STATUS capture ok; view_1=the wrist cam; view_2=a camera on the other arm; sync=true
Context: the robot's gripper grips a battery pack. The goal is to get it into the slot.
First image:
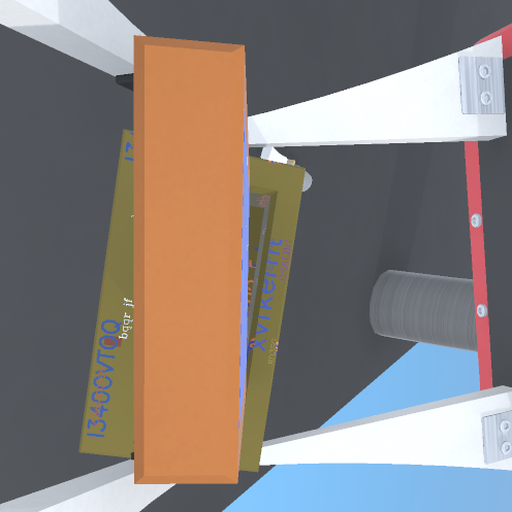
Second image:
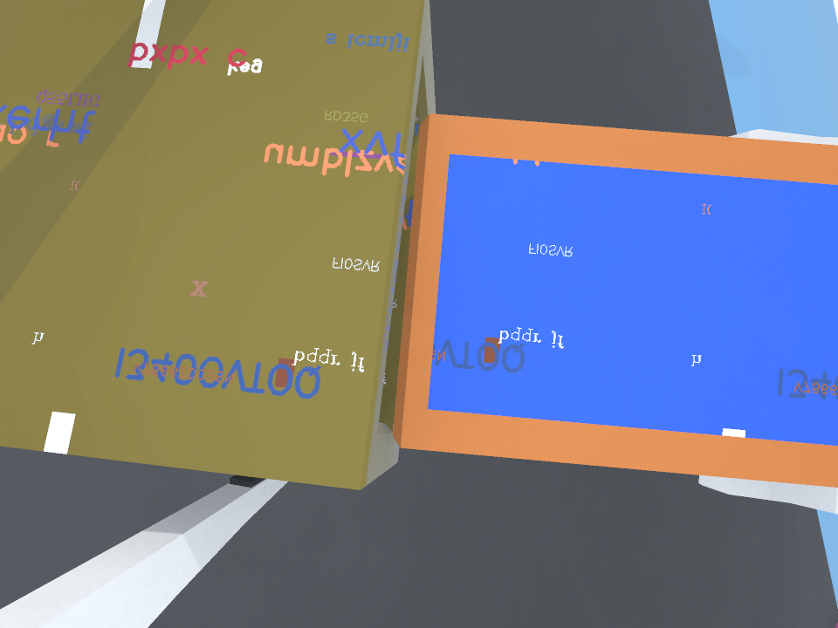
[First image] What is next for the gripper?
Tilt the battery pack's rear end 3 degrees to the right, pivoting on its tip. Roll it 8 degrees clockwise, as seen from its rear end. Move the battery pack 5 mm toward the bottom of the picture. Then push it straight in.
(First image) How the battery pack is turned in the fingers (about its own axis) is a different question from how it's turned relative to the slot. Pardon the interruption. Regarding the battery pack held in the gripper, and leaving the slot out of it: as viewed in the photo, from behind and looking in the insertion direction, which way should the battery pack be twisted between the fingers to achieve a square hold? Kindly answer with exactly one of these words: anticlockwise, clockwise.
anticlockwise
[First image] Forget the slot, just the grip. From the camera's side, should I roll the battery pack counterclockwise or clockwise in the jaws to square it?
counterclockwise
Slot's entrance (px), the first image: [218, 304]
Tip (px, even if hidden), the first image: [222, 283]
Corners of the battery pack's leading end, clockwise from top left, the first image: [203, 179], [243, 181], [240, 384], [201, 384]
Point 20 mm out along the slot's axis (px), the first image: [218, 304]
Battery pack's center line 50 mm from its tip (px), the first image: [207, 277]
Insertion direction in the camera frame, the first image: [-0.20, -0.10, 0.97]
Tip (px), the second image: [407, 281]
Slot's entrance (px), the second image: [407, 252]
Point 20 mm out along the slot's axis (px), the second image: [528, 262]
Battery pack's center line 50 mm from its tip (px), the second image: [714, 307]
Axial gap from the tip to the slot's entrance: 1 mm
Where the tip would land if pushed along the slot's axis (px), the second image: [403, 281]
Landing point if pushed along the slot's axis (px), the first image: [222, 284]
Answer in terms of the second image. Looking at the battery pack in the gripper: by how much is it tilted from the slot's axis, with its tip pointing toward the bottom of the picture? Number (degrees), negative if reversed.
0
